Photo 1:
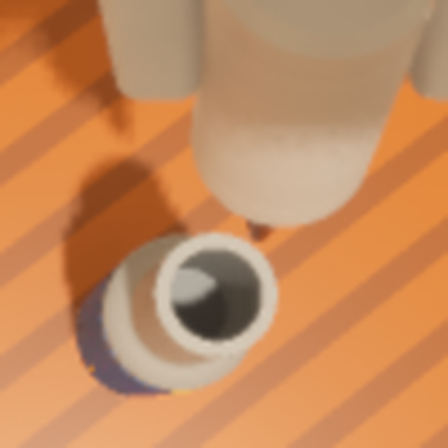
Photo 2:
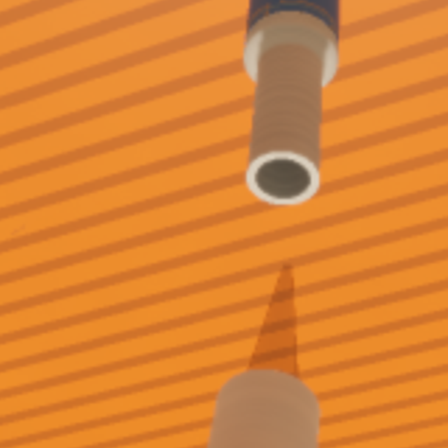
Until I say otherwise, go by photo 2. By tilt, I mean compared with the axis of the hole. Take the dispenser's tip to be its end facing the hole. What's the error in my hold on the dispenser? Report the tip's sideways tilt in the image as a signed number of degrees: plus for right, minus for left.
3°
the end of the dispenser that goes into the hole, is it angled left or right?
right
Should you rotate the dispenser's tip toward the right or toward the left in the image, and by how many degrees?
Toward the left, 3°
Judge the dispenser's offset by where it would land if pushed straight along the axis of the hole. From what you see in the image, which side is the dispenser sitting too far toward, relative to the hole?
The right
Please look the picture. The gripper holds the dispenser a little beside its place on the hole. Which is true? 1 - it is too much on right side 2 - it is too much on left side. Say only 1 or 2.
1
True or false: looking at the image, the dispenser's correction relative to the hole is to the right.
False
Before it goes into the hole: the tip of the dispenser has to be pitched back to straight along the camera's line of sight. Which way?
Toward the lens
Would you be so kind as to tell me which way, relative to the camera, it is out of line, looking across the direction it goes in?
Toward the camera
